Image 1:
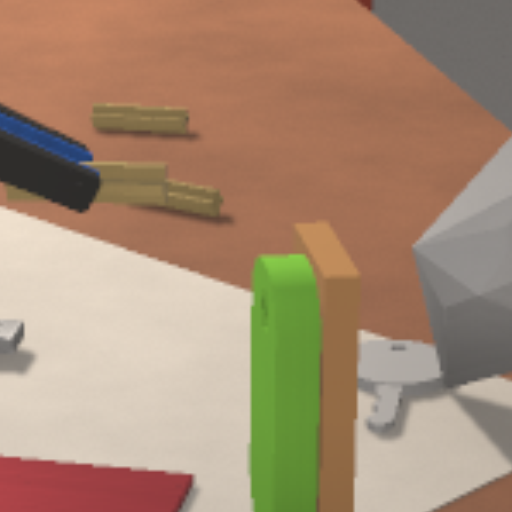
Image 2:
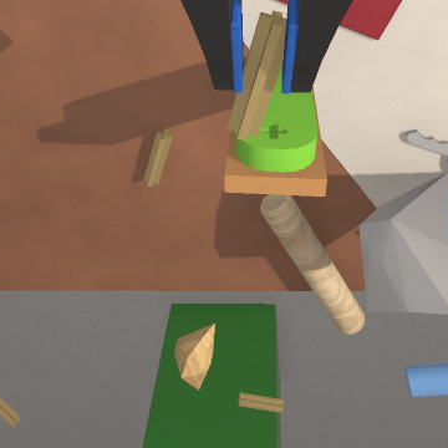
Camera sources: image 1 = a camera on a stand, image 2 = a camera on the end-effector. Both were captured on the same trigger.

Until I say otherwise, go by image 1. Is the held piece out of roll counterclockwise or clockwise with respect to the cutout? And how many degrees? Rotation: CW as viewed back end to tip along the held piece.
0 deg
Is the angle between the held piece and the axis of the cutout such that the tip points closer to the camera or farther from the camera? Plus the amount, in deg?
Closer, 13 deg
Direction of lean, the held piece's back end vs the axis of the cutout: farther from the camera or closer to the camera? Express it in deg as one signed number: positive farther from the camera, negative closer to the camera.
+13
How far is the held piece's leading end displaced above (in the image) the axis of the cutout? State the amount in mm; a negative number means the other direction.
+25.1
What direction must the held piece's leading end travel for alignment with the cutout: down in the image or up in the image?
Down
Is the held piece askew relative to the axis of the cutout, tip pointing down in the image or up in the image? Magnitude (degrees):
Down, 5 deg
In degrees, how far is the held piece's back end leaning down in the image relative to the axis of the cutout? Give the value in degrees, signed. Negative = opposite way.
-5
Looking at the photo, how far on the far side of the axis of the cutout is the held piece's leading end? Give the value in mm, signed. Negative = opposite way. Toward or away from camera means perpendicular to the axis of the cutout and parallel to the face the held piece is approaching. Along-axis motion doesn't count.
-18.4
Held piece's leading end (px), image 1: [165, 184]
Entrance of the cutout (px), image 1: [264, 309]
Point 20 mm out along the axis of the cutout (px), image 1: [164, 315]
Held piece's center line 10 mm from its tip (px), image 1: [112, 182]
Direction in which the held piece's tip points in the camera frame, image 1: [0.99, 0.04, -0.10]
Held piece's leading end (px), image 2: [242, 130]
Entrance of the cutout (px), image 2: [273, 130]
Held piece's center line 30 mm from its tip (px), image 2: [277, 18]
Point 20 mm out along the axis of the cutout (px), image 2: [276, 75]
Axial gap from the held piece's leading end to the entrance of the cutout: 21.0 mm
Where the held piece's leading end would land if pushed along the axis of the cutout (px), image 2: [241, 196]
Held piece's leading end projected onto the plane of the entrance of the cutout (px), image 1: [274, 179]
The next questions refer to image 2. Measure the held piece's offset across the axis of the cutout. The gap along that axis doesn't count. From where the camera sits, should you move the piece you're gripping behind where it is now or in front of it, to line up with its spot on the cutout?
Behind
